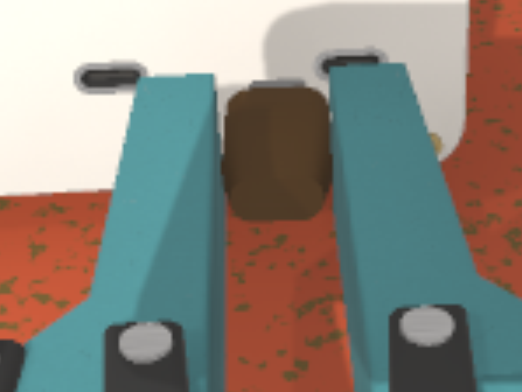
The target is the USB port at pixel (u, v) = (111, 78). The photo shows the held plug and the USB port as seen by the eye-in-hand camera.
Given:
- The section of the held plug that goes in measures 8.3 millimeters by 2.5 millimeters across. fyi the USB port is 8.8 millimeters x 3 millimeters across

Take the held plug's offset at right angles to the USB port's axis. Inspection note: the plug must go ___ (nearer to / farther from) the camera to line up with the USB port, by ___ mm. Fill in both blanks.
Farther from, 3.5 mm
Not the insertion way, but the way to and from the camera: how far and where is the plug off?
3.5 mm too close to the camera
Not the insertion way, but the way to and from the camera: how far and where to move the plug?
3.5 mm farther from the camera
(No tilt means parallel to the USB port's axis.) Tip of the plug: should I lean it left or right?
Left.
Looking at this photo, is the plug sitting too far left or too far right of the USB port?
It's sitting too far right.
